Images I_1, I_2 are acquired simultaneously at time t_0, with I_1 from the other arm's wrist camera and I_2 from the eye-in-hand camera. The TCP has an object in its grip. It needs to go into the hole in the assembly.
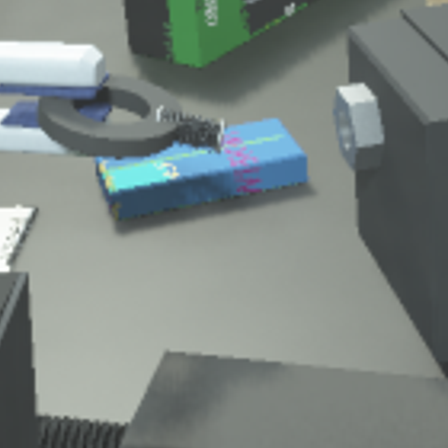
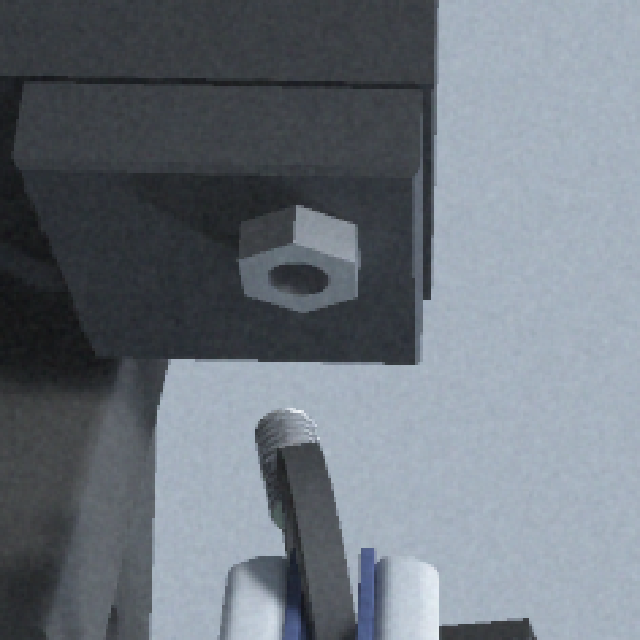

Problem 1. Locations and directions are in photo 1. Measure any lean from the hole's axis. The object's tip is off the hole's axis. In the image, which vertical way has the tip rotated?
Down
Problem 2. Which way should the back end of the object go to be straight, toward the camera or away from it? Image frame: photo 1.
Toward the camera, by 11°.
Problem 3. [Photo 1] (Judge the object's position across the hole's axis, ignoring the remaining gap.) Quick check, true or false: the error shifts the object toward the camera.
False
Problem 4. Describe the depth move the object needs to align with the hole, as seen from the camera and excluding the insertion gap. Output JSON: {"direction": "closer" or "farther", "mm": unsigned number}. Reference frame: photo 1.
{"direction": "closer", "mm": 4}
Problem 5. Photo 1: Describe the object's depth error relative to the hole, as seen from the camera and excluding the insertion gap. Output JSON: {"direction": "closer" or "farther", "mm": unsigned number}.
{"direction": "farther", "mm": 4}
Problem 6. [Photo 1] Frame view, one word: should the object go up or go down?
down
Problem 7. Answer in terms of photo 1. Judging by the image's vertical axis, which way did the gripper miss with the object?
Up
